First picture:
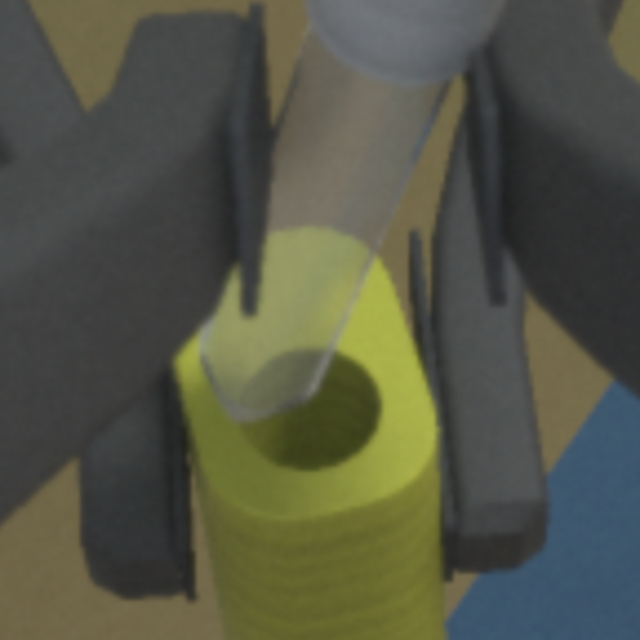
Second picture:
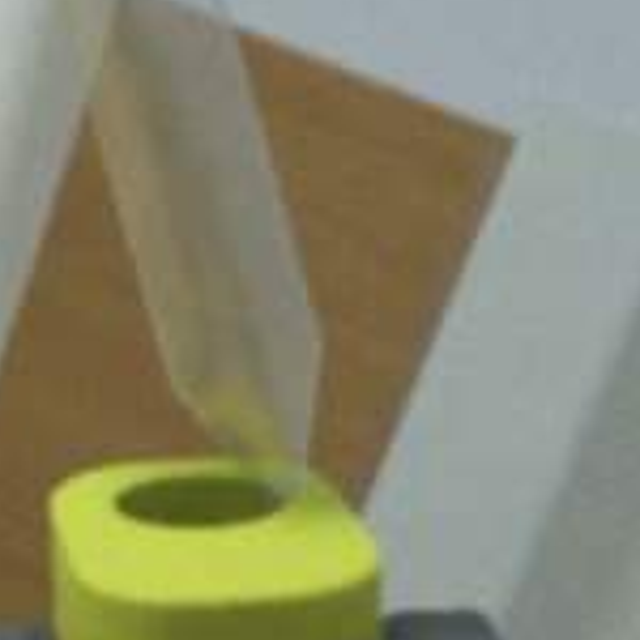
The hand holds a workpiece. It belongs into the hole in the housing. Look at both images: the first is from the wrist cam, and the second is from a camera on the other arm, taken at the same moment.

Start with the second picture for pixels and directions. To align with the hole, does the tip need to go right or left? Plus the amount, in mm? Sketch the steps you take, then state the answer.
Tip at x=283, y=493, hole at x=198, y=501
Gap along the axis ≈ 0.5 mm
Pushed straight in, it lands at x=283, y=500
Its miss has a component of 84.4 px right
Scale that way ≈ 15.14 px/mm
Offset = 84.4 / 15.14 = 5.6 mm
Answer: left, 5.6 mm
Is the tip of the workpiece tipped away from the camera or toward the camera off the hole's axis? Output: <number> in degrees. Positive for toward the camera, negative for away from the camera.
5
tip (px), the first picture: x=240, y=408
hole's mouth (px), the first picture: x=310, y=408
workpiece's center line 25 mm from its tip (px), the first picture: x=304, y=244
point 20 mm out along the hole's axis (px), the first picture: x=293, y=259
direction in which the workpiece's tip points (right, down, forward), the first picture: [-0.18, 0.62, 0.76]
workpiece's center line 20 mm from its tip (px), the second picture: x=198, y=201
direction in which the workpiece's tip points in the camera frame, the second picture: [0.29, 0.93, 0.22]
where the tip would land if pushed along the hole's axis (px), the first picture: x=240, y=412
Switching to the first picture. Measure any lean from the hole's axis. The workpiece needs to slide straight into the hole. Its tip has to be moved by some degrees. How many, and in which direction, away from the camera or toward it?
6 degrees, toward the camera.
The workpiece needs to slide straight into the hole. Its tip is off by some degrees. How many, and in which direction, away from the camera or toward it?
6 degrees, away from the camera.
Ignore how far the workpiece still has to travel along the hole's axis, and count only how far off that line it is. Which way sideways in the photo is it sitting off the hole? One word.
left
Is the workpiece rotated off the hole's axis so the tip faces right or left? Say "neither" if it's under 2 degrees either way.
left
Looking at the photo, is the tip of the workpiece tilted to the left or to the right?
To the left.
